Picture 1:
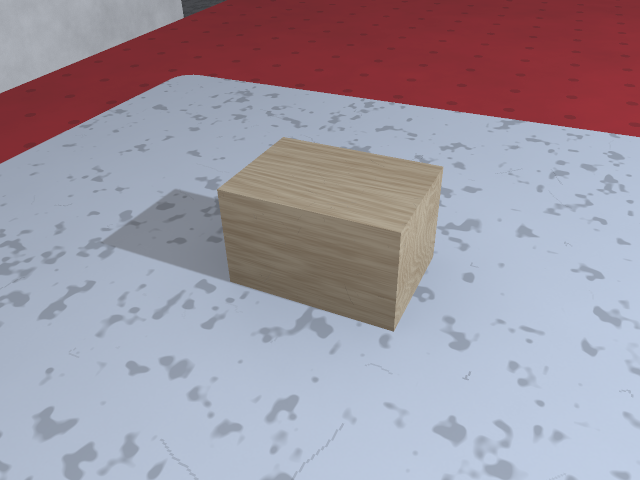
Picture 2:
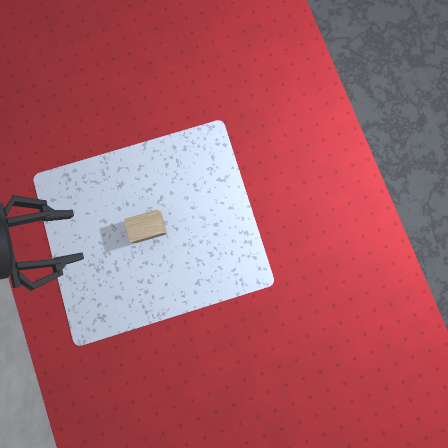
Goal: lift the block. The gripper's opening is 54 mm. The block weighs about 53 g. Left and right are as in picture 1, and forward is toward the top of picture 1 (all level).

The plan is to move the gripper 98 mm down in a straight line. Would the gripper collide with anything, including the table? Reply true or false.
false
